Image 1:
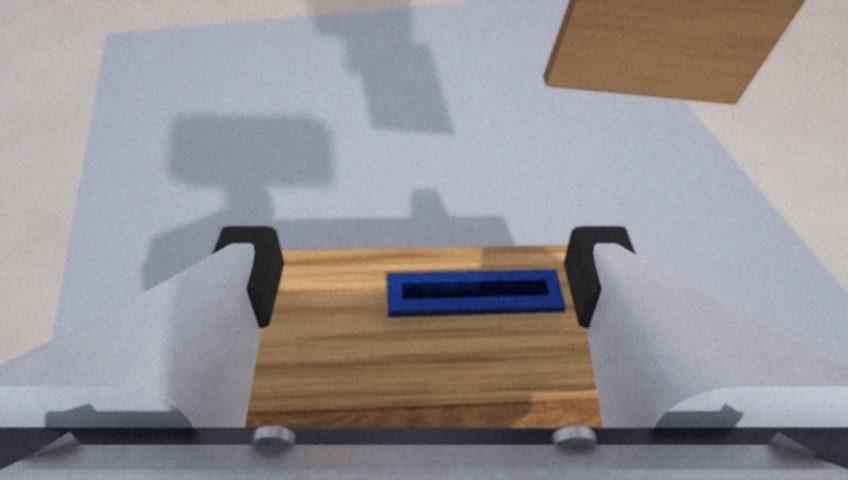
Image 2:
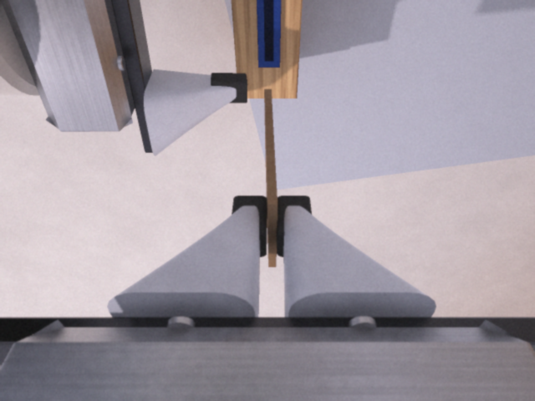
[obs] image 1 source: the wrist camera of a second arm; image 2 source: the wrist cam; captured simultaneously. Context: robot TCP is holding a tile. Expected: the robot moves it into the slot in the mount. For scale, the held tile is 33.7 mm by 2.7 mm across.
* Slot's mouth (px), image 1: (475, 289)
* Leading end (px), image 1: (640, 91)
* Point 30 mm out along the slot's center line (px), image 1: (492, 205)
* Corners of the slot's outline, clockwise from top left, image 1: (401, 283), (546, 279), (549, 295), (402, 299)
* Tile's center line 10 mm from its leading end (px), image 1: (668, 36)
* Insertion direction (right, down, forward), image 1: [-0.04, 0.63, 0.78]
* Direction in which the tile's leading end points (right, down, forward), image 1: [-0.15, 0.66, 0.74]
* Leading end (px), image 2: (268, 126)
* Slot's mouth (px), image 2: (268, 23)
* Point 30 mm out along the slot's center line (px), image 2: (267, 46)
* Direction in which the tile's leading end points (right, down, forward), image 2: [-0.03, -0.77, 0.64]
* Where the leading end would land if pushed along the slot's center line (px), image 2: (269, 68)
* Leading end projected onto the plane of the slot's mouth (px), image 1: (561, 285)

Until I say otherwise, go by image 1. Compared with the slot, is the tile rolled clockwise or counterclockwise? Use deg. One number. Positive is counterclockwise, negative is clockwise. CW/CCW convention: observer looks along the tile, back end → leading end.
0.0

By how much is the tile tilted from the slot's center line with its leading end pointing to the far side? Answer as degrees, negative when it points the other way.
-4.6

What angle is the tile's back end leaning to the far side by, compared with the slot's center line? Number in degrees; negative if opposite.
4.6

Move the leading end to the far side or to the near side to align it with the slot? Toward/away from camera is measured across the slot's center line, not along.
Near side

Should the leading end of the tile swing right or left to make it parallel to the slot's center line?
Right

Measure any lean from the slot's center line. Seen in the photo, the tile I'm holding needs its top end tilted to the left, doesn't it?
Yes

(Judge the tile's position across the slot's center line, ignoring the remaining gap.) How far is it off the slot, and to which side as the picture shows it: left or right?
19.4 mm to the right

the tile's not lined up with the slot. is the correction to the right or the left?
to the left
